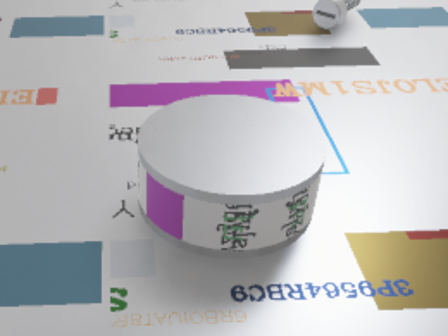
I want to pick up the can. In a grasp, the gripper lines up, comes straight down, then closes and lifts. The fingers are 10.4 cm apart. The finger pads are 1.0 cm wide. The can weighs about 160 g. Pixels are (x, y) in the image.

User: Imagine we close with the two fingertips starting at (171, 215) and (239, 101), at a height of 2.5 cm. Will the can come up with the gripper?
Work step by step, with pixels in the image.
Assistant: Way in: clear.
The fingers overlap it by 1.0 cm from their tips.
Width at the pads: 8.3 cm
Once gripped, the pads press on it about 10° from head-on.
Weight: about 160 g
Center of mass: (227, 170), 1.0 cm horizontally from the middle of where it's gripped
The pads can hold that.
Answer: Yes
